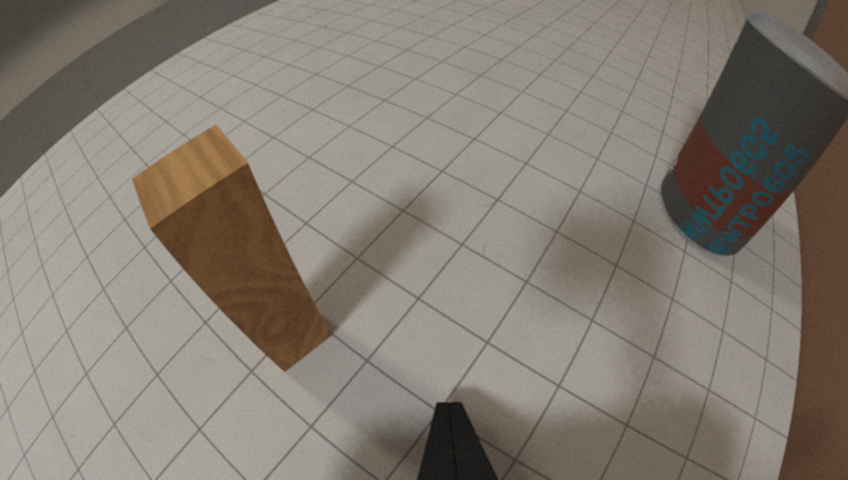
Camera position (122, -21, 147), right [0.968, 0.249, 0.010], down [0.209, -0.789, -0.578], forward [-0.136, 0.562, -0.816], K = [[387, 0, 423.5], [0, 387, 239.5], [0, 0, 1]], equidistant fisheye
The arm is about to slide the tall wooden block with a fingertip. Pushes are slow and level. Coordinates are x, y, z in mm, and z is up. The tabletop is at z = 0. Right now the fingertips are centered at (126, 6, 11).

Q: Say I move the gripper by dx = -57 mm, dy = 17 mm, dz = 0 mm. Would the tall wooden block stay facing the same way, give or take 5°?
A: No.

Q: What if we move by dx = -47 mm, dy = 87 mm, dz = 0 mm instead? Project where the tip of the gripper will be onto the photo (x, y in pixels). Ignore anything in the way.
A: (390, 197)
